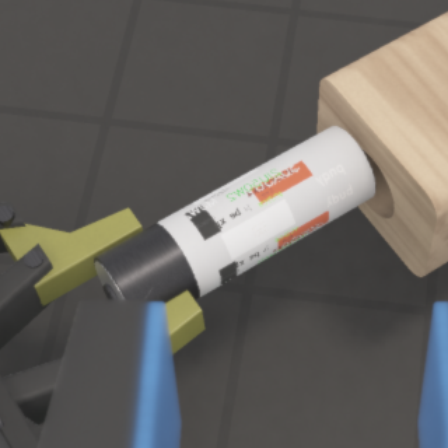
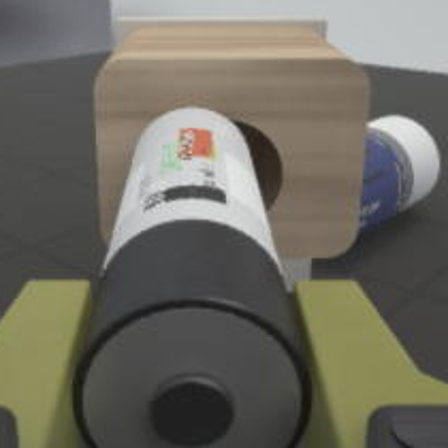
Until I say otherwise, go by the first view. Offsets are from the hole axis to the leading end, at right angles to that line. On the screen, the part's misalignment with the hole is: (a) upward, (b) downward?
(a) upward
